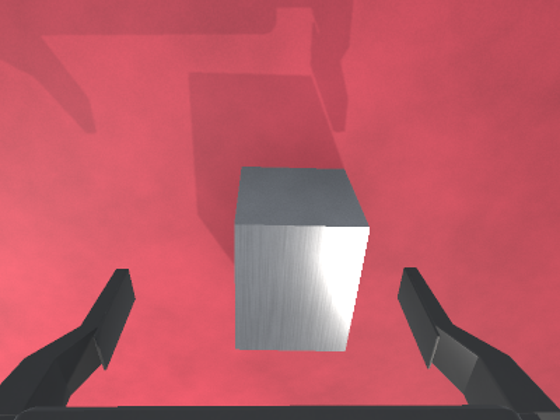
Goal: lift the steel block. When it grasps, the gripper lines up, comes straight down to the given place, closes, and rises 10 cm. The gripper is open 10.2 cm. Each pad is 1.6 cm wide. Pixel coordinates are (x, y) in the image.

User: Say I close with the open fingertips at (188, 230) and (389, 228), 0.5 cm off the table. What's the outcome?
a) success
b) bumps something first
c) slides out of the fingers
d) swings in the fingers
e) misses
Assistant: a
